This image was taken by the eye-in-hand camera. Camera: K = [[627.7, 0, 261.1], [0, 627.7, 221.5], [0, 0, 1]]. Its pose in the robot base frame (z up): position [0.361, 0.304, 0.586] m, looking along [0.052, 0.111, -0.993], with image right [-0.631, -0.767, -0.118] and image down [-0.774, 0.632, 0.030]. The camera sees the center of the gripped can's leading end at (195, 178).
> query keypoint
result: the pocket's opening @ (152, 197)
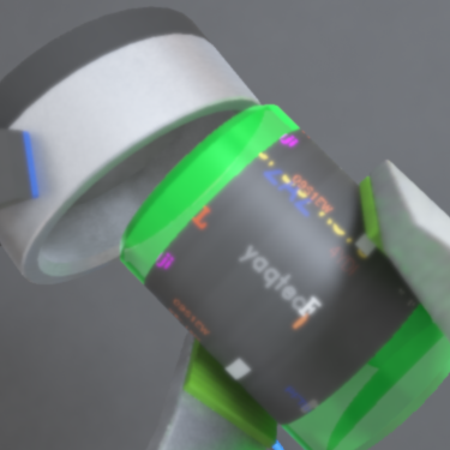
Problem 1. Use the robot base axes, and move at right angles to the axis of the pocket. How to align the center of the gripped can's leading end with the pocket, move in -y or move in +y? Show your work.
Move right ≈ -9.3 mm, along [-0.02, -0.98, -0.19]
Move away from the camera ≈ 4.8 mm, along [-0.11, 0.19, -0.98]
y: -9.3 × -0.98 + 4.8 × 0.19 = 10.0 mm
=> +y
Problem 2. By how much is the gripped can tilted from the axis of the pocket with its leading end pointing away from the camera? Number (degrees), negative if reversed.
-5
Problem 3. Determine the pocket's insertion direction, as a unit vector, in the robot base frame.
[0.99, 0.00, -0.11]
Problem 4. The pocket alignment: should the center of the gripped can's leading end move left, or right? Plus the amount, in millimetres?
9.3 mm left
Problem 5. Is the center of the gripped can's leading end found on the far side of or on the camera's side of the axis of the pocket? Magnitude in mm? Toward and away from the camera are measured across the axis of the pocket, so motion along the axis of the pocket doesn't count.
4.8 mm to the camera's side
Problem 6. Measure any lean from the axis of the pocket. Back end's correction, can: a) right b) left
b
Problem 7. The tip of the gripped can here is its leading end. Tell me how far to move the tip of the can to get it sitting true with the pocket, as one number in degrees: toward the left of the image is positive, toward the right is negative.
-7°
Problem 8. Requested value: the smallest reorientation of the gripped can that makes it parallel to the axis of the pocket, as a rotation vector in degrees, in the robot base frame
[-1, 6, -6]
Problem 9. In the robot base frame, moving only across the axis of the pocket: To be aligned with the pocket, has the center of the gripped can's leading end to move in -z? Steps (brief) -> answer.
Move right ≈ -9.3 mm, along [-0.02, -0.98, -0.19]
Move away from the camera ≈ 4.8 mm, along [-0.11, 0.19, -0.98]
z: -9.3 × -0.19 + 4.8 × -0.98 = -2.9 mm
=> yes
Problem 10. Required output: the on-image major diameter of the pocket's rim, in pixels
239
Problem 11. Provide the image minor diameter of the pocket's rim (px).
72
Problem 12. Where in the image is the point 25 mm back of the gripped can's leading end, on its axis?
(281, 265)
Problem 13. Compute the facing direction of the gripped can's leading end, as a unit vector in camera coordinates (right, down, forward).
[-0.71, -0.70, 0.07]
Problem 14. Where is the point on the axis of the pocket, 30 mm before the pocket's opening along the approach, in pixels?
(238, 309)
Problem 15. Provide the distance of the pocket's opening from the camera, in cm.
13.5 cm
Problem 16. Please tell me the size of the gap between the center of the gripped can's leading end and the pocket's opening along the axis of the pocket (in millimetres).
3.8
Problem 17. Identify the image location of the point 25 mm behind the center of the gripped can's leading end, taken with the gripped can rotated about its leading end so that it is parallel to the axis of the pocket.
(270, 274)
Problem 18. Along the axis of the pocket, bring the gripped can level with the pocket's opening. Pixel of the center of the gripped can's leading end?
(183, 164)
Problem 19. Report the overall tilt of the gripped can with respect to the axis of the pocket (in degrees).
9
